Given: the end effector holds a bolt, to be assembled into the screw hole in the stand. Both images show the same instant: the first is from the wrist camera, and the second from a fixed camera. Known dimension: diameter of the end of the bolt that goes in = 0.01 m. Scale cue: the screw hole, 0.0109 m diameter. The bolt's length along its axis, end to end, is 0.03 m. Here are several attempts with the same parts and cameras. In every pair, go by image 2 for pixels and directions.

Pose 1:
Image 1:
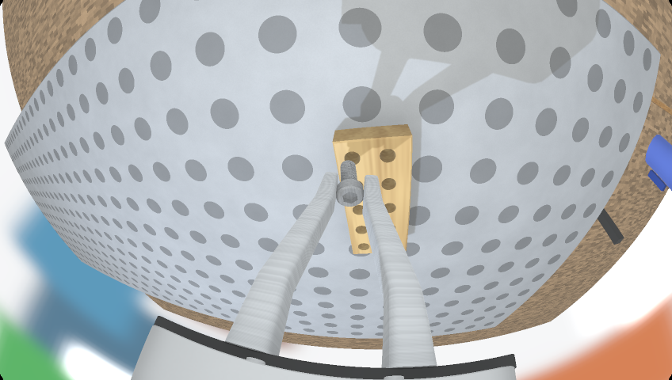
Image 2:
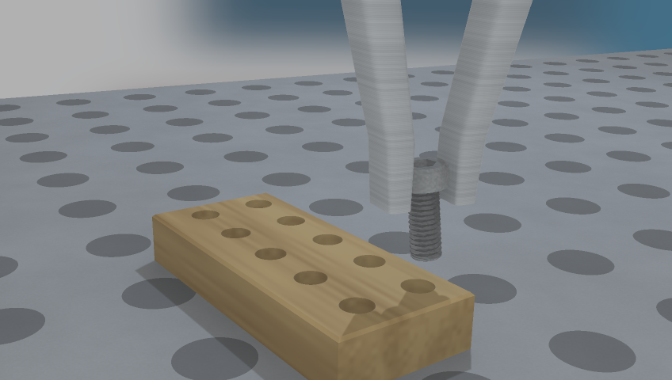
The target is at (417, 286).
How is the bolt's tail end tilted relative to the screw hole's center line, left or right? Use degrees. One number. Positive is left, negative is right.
+5
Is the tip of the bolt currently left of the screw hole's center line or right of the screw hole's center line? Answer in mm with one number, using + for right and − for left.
+2
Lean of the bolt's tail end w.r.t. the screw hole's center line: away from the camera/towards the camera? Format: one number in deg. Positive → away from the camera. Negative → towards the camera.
-2
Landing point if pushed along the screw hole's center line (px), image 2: (424, 284)

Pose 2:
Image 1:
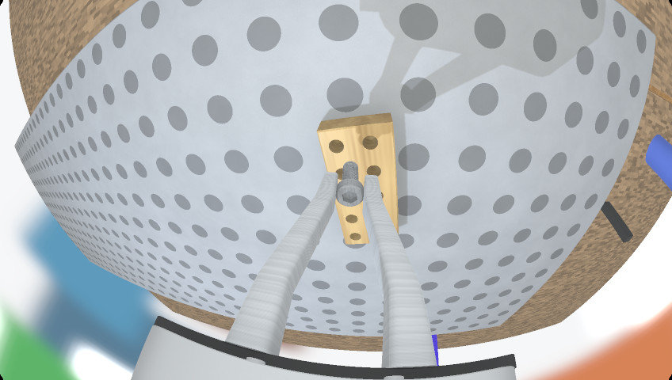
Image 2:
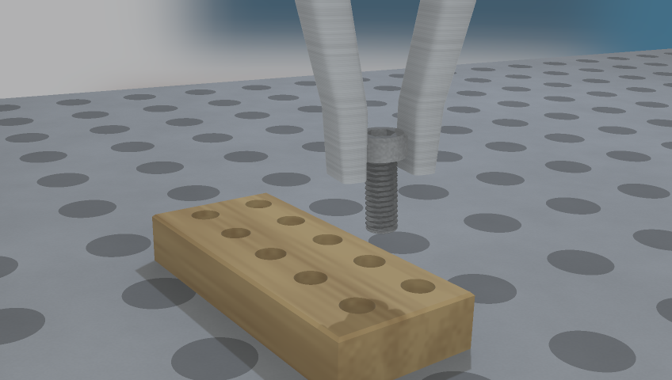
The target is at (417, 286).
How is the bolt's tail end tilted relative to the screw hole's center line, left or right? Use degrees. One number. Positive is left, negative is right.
+3
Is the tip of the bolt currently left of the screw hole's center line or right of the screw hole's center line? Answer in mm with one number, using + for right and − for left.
-12
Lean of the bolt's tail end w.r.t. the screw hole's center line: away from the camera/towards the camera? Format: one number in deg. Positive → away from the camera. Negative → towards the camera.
-2
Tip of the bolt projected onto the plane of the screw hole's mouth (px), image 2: (379, 287)
